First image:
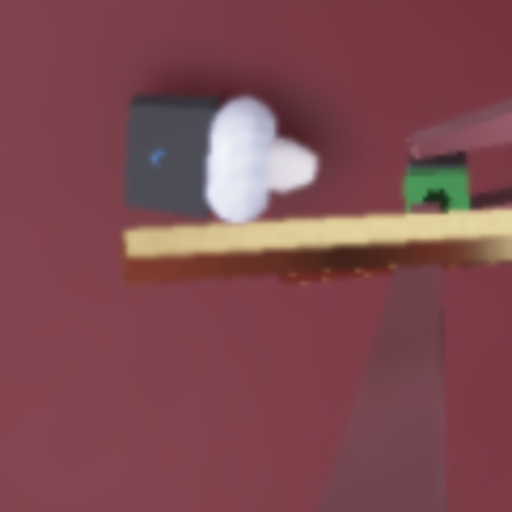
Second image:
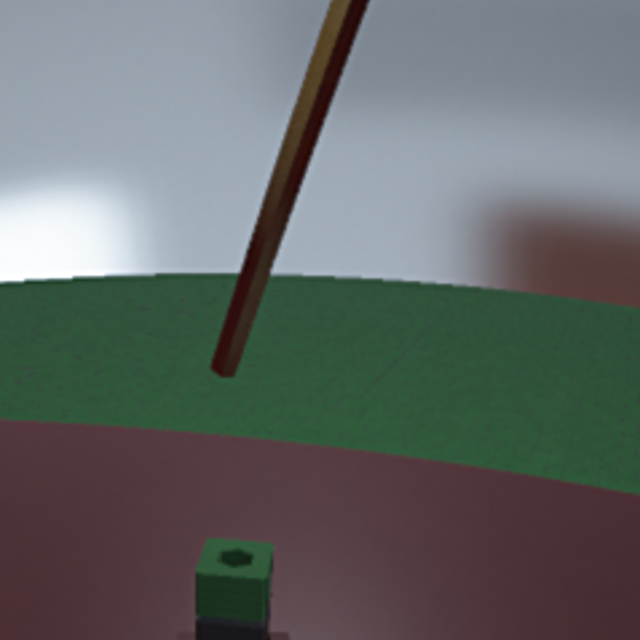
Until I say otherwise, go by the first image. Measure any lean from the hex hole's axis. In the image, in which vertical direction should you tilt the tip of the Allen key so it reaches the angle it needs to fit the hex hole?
Up
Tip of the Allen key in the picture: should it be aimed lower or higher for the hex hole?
higher
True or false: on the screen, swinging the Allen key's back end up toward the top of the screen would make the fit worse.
True
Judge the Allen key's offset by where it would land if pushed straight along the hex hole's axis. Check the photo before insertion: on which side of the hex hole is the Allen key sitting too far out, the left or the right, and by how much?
The left, 18.8 mm
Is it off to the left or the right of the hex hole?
left
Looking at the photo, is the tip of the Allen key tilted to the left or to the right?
To the left.
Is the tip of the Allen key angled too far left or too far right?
Too far left
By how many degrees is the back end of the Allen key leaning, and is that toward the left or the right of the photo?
19.4°, toward the right.
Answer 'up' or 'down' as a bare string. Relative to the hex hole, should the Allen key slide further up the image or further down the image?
up
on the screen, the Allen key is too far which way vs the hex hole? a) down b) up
a
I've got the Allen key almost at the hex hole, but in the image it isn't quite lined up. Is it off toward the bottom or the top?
bottom
